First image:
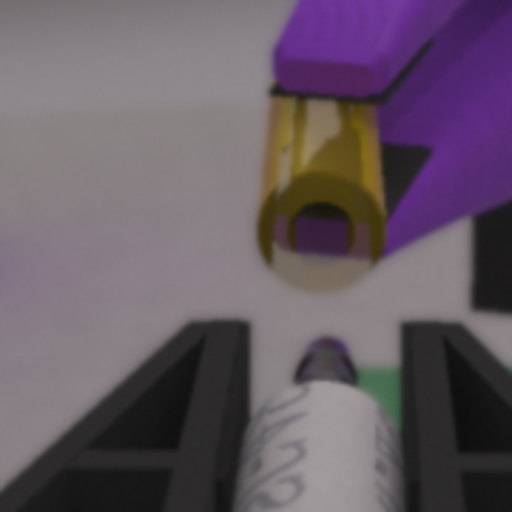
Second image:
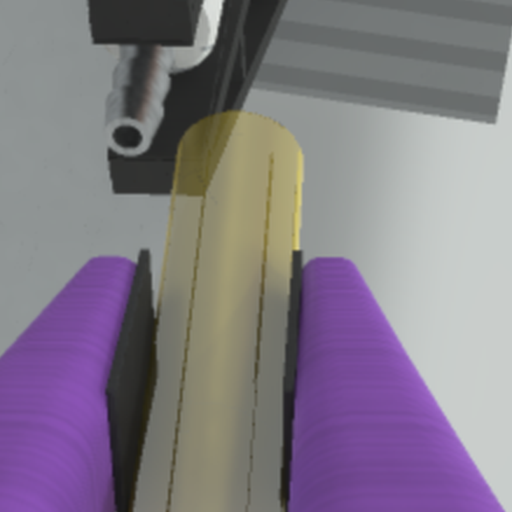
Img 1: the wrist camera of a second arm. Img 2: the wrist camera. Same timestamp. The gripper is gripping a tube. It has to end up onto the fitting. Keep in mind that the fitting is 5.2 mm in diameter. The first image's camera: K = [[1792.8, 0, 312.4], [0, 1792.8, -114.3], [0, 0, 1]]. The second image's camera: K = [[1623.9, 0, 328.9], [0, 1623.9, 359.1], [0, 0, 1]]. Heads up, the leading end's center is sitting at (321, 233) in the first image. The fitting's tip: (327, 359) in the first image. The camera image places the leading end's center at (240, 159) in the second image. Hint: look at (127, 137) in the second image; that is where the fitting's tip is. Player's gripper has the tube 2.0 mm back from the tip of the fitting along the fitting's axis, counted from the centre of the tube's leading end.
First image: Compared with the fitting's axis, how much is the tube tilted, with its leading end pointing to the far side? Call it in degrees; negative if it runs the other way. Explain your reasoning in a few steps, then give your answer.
Leading end at (321, 233)
30 mm back along its center line: (322, 119)
If it were straight, that would be at (328, 130)
The difference has a component of 10.8 px to the near side
At about 9.89 px/mm, that's 10.8 / 9.89 = 1.1 mm
Its back end leans asin(1.1 / 30) = 2° that way, so its leading end points to the far side
Answer: +2
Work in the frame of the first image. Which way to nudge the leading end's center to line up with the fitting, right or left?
Right
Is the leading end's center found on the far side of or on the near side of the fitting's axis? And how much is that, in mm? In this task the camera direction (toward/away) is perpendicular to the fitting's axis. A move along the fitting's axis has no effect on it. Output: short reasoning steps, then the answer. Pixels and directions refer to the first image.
The first image: leading end at (321, 233), fitting at (327, 359)
The second image: leading end at (240, 159), fitting at (127, 137)
Let g be the gap along the axis, d the offset away from the first image's camera, and s the offset to the right in the first image
s ≈ -1.1 mm
In the first image it looks 9.9 mm out along the axis: 0.4 g - 0.92 d - 0.01 s = 9.9
In the second image it looks -0.6 mm out along the axis: 0.63 g + 0.26 d - 0.73 s = -0.6
Solving: g = 1.9 mm, d = -9.9 mm
Answer: 9.9 mm to the near side
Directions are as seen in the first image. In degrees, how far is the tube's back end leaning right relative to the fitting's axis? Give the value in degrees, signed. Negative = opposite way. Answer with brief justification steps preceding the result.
Leading end at (321, 233)
30 mm back along its center line: (322, 119)
If it were straight, that would be at (328, 130)
The difference has a component of 6.7 px left
At about 10.2 px/mm, that's 6.7 / 10.2 = 0.7 mm
Its back end leans asin(0.7 / 30) = 1° that way, so its leading end points right
Answer: -1
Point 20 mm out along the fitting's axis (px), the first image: (331, 271)
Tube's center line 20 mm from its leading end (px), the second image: (224, 326)
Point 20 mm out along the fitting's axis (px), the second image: (89, 295)
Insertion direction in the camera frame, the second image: [0.06, -0.71, 0.70]
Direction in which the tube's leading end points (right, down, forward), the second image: [0.02, -0.72, 0.69]
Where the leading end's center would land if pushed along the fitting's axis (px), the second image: (242, 144)
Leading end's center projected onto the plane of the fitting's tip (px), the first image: (320, 242)
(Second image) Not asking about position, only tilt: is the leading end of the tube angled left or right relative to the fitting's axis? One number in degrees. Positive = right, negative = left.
-2
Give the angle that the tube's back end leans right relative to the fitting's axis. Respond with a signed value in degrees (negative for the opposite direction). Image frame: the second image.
+2
